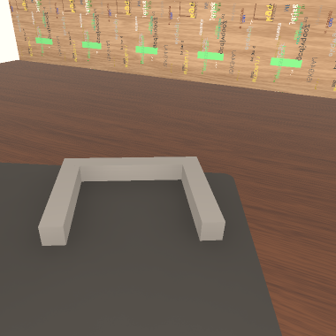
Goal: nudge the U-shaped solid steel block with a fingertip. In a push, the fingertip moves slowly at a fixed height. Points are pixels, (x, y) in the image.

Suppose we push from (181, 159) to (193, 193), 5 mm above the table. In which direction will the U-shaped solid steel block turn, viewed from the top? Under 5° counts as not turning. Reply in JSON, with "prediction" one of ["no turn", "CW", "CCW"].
{"prediction": "CW"}
